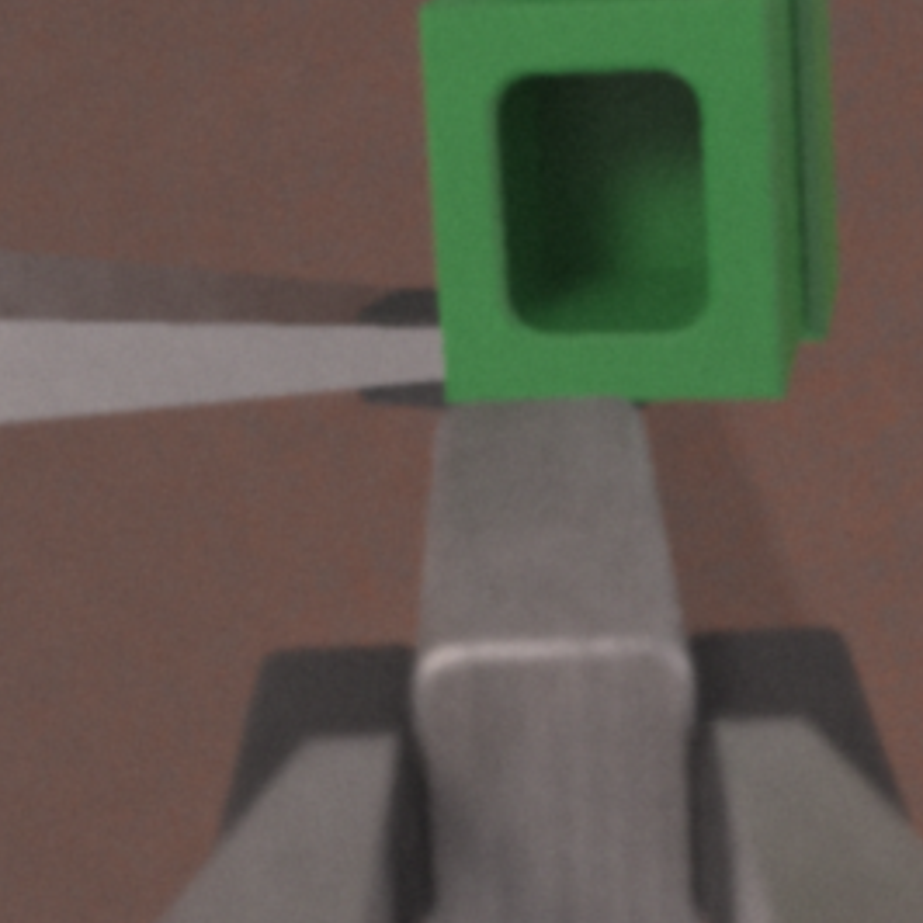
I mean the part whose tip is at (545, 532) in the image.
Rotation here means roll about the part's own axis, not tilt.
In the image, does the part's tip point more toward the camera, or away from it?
away
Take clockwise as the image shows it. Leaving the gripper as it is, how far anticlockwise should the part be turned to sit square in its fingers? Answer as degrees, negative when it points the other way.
0
